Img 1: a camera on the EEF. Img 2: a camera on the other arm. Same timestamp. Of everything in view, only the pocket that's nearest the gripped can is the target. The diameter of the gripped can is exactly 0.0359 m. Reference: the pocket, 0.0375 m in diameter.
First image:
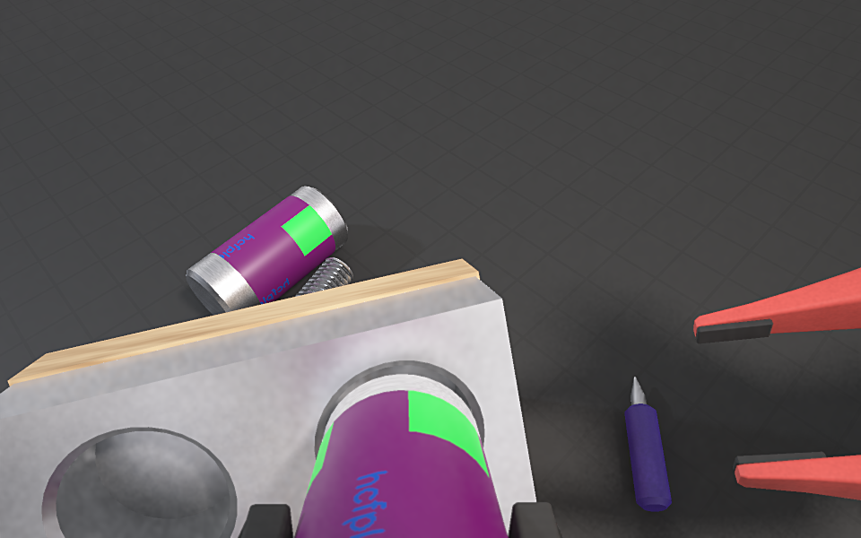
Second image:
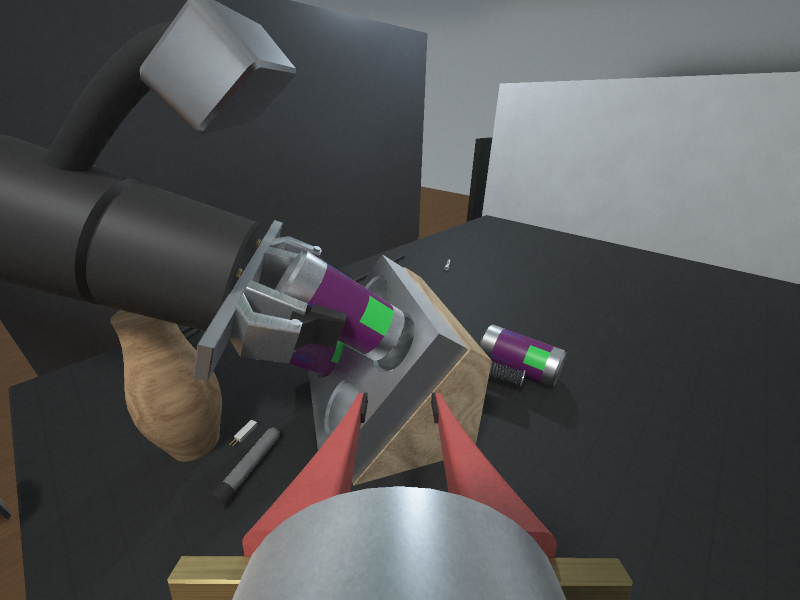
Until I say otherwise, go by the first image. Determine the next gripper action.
Tilt the gripped can's rear end 7° right, pivoting on its leading end. Move the gripped can 2.3 mm away from the camera. Then push it straight in.
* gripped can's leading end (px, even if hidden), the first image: x=401, y=444
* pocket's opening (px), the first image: x=401, y=441
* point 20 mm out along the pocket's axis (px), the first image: x=413, y=489
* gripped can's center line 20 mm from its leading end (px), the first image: x=401, y=494
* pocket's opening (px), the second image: x=392, y=341
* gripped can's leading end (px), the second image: x=388, y=335
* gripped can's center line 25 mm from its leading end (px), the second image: x=356, y=317
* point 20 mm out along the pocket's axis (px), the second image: x=367, y=329
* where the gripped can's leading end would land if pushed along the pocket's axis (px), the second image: x=394, y=338
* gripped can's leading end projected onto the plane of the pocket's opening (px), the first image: x=399, y=433

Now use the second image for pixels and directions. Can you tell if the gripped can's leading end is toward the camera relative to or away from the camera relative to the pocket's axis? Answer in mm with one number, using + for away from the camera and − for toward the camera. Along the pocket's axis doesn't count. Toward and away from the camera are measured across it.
-0.7

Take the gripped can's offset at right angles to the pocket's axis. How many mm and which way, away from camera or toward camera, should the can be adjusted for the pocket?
0.7 mm away from the camera.
